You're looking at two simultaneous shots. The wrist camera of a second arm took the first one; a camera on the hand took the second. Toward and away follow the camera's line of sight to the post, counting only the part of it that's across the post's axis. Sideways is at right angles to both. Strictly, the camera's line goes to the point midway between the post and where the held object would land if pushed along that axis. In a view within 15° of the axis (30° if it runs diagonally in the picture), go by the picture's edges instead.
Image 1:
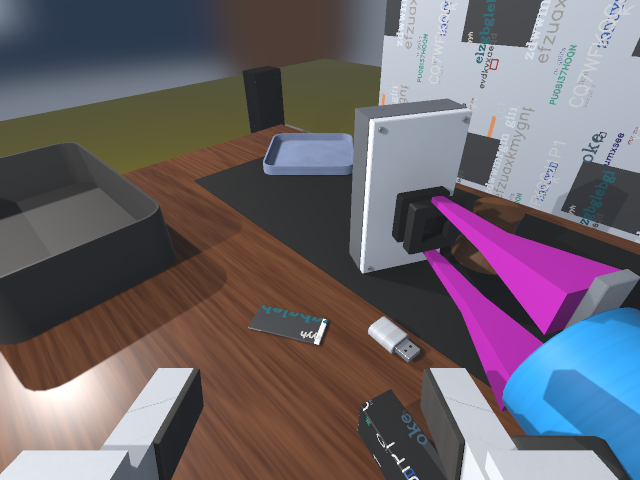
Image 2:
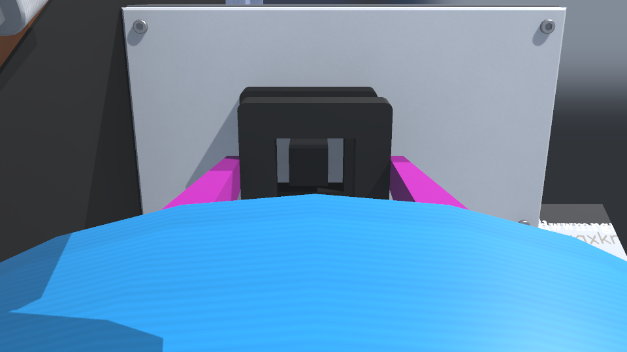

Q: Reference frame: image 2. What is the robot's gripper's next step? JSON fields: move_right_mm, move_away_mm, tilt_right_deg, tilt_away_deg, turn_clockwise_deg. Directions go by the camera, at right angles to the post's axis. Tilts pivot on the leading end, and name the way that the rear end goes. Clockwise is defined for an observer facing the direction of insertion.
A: {"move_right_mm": -1.9, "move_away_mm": 0.1, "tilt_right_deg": 0, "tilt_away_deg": 0, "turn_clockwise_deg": 0}
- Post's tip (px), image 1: (429, 223)
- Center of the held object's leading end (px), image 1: (429, 222)
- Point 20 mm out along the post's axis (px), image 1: (443, 238)
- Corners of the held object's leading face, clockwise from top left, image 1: (409, 203), (458, 194), (447, 238), (402, 248)
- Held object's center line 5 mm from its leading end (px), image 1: (433, 225)
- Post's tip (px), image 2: (308, 167)
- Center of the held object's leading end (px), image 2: (315, 167)
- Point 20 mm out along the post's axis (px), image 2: (307, 189)
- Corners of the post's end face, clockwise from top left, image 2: (288, 148), (328, 148), (327, 185), (289, 185)
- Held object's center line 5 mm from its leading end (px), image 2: (315, 172)
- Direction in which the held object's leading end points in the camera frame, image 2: [0.00, -0.30, 0.95]
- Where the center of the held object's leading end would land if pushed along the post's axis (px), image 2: (315, 167)
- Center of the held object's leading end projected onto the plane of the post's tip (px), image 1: (429, 221)

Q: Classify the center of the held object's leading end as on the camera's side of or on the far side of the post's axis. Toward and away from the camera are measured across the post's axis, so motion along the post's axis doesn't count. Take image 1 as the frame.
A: Camera's side

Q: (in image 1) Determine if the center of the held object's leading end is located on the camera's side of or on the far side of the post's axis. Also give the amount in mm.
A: 1.4 mm to the camera's side

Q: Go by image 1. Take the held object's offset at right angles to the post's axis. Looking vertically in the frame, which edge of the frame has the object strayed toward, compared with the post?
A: The top edge
